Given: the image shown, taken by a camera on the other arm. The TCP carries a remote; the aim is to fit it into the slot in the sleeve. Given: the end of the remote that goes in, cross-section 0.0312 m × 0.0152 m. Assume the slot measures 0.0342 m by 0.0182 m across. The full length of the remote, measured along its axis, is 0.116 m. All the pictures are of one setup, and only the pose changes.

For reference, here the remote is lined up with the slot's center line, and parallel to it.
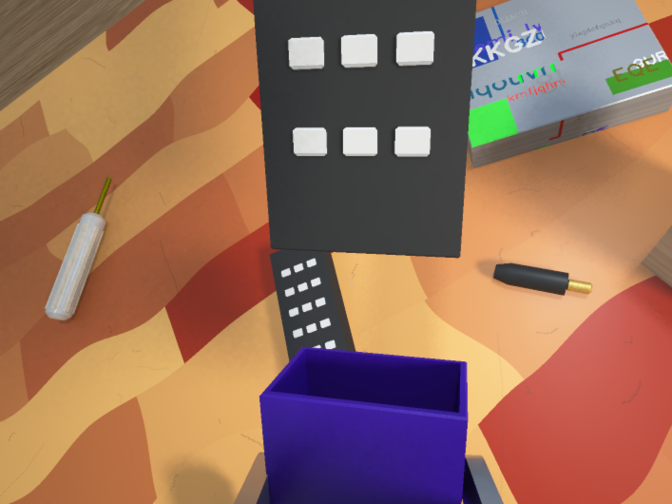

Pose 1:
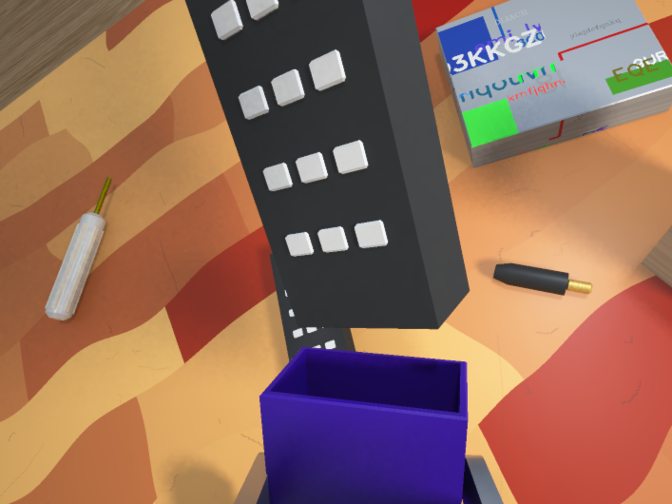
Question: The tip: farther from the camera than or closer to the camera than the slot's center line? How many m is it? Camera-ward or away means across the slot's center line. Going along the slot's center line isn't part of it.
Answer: 0.0034 m farther
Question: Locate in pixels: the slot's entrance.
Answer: [371, 376]
